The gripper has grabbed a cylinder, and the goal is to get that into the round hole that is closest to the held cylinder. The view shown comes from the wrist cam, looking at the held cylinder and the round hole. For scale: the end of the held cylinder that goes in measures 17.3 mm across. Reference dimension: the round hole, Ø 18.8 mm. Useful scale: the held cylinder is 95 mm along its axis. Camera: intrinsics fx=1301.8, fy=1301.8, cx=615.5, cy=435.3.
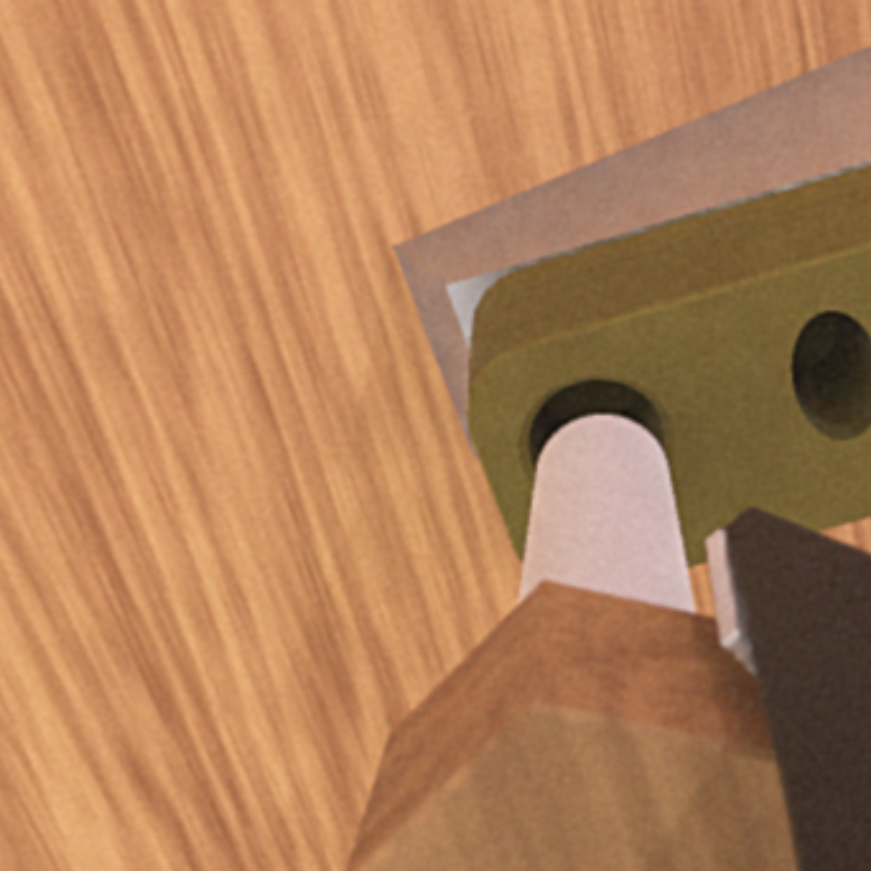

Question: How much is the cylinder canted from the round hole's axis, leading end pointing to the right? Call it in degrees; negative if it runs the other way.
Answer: 2

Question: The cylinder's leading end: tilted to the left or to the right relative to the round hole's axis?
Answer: Right

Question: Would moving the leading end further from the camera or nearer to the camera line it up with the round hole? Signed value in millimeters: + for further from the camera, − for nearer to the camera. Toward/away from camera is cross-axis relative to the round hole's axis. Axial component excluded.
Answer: 0.1

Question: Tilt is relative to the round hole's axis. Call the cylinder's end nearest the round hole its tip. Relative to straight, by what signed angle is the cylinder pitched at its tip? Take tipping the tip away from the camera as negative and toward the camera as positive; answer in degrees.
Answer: -12°
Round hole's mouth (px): (597, 445)
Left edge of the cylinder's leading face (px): (544, 484)
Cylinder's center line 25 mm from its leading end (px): (604, 543)
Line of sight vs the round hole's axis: 28°
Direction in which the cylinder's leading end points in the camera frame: [-0.02, -0.27, 0.96]
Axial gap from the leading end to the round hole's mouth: 8.9 mm
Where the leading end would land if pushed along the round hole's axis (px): (598, 445)
